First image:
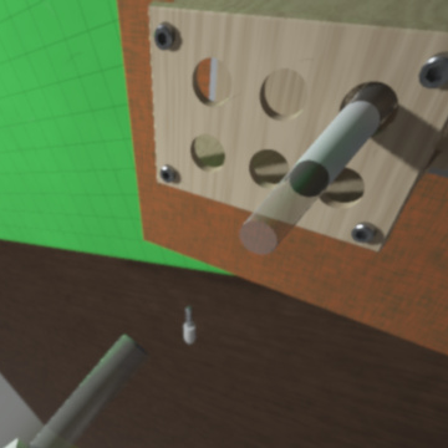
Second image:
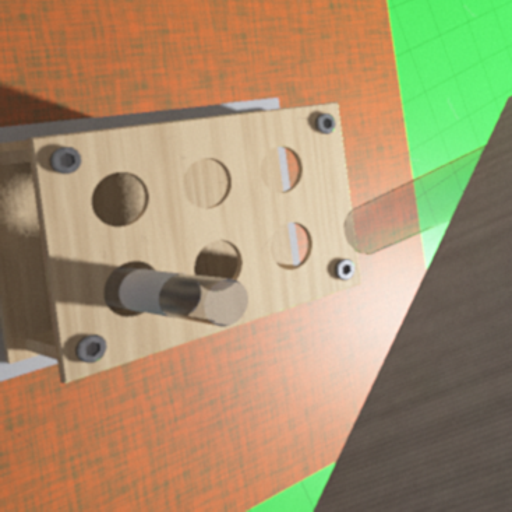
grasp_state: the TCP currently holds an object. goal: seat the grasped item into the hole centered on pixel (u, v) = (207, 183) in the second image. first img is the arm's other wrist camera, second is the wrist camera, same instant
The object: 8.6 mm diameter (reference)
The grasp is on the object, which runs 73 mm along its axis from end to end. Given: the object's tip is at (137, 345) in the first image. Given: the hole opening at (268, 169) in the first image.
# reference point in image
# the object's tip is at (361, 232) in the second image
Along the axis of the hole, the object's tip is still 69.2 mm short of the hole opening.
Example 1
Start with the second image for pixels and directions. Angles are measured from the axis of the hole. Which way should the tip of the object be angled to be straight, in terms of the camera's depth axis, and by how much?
Away from the camera, 5.1°
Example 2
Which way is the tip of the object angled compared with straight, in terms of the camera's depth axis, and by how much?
Toward the camera, 5.1°
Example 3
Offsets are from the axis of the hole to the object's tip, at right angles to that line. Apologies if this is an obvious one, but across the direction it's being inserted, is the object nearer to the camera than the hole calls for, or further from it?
nearer
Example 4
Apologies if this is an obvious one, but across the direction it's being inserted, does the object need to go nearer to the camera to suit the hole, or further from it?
further
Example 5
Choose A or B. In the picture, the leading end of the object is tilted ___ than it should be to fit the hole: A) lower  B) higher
A
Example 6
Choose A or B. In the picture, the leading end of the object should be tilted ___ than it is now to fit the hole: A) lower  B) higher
B
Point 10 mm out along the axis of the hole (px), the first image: (246, 194)
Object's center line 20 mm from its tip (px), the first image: (83, 407)
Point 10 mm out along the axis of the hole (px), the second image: (229, 182)
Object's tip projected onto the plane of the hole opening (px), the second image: (174, 226)
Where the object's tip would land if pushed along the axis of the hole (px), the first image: (307, 149)
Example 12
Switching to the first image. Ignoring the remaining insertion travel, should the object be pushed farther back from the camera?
Yes.
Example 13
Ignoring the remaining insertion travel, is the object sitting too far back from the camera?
No.
